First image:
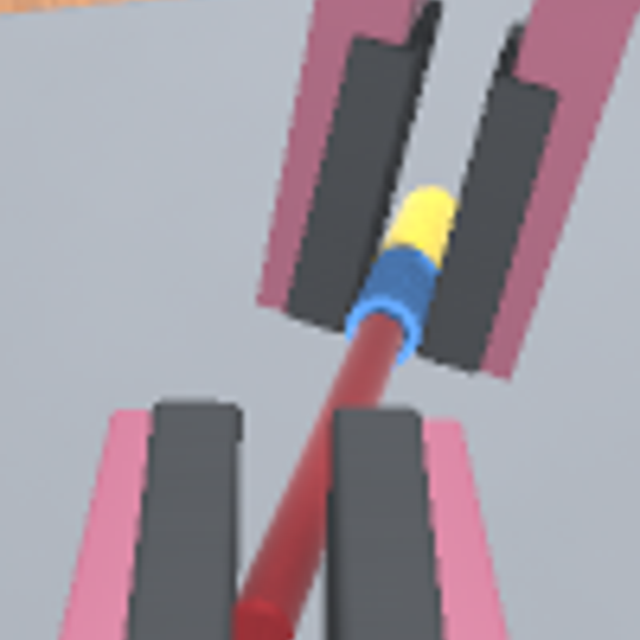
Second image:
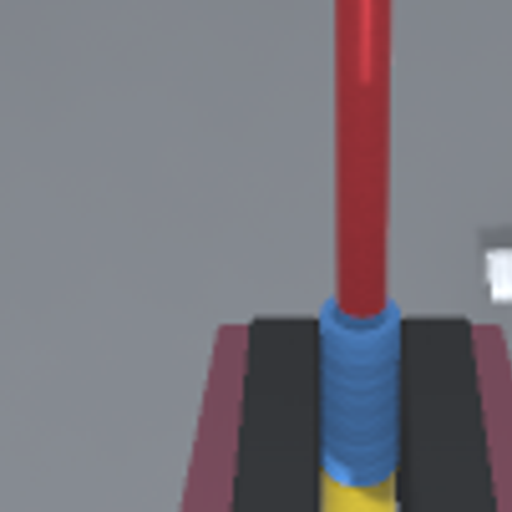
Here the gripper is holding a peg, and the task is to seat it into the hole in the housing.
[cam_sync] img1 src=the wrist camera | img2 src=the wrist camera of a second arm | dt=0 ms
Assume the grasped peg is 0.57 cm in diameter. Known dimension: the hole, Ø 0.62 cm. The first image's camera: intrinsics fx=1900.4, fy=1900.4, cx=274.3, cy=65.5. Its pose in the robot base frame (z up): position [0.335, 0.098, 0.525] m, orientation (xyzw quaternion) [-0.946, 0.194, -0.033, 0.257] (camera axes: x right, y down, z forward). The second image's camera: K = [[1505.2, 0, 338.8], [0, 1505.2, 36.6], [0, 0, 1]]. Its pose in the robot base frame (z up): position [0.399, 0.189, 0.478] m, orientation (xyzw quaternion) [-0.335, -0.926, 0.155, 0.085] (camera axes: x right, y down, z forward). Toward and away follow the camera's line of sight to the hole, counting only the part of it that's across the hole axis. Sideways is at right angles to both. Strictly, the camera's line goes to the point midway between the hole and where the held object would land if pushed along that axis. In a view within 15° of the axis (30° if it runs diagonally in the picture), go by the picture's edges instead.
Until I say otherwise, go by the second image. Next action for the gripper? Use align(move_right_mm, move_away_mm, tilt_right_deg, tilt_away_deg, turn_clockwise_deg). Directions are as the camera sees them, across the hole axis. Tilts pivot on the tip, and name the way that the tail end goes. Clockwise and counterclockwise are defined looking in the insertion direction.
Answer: align(-0.2, 0.1, 0, 0, 0)

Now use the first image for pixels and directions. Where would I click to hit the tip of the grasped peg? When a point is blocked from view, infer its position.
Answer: [379, 335]

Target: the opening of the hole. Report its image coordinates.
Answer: [382, 333]

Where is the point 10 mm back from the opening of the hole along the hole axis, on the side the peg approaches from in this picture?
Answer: [370, 362]

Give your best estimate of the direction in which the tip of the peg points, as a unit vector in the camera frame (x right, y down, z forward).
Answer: [0.19, -0.20, 0.96]

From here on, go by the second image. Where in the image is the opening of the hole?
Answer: [360, 313]

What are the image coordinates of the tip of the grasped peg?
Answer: [361, 305]

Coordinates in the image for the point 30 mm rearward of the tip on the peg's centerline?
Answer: [363, 64]

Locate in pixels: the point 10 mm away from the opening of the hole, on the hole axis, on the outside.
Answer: [361, 238]

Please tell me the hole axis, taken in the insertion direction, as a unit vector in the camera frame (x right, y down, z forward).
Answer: [0.00, 0.89, 0.46]

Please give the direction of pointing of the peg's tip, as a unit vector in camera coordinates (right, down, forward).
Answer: [0.00, 0.89, 0.46]

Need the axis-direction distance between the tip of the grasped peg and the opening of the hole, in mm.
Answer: 1.1 mm

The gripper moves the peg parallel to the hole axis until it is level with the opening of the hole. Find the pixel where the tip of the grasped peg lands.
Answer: [361, 313]

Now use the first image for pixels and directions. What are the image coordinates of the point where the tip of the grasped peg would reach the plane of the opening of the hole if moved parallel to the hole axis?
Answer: [381, 332]
